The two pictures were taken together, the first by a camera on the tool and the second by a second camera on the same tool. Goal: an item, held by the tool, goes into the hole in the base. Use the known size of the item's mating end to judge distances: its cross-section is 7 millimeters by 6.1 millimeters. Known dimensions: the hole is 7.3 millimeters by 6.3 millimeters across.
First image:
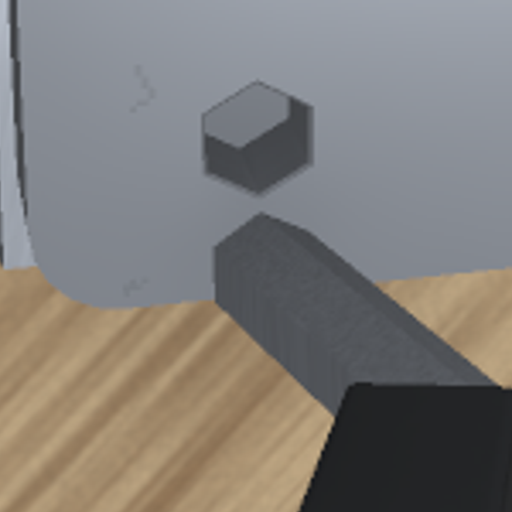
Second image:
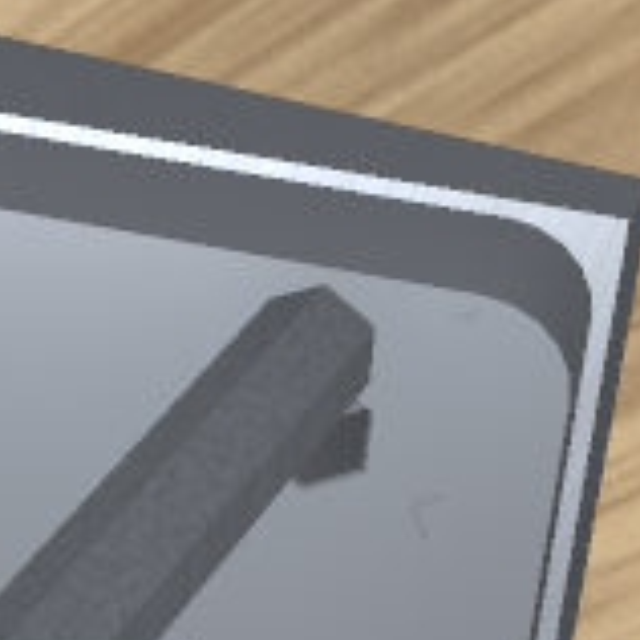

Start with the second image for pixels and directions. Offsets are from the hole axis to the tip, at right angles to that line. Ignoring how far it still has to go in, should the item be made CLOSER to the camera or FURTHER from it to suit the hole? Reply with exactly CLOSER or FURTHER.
FURTHER
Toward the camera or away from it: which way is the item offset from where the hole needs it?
Toward
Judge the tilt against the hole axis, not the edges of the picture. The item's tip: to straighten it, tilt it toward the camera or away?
Away, by 6°.
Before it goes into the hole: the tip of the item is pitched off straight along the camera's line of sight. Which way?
Toward the lens
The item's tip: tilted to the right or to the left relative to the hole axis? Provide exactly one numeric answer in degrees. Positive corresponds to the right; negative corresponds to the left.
10
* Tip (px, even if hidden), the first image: (259, 264)
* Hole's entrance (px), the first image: (258, 140)
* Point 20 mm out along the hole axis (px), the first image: (314, 267)
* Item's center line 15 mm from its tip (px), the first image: (351, 345)
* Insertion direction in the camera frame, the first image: [-0.35, -0.28, 0.90]
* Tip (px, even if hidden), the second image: (322, 336)
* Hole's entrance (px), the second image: (309, 431)
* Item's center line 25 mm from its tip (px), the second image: (122, 567)
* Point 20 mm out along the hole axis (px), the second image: (232, 614)
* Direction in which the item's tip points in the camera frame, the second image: [0.51, -0.43, 0.75]
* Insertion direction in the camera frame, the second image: [0.33, -0.42, 0.85]
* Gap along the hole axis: 2.3 mm
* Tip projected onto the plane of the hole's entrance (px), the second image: (330, 318)
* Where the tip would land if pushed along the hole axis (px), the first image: (254, 250)
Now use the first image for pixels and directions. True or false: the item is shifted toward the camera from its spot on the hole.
False
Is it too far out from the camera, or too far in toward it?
Too far out from the camera, 6.7 mm.
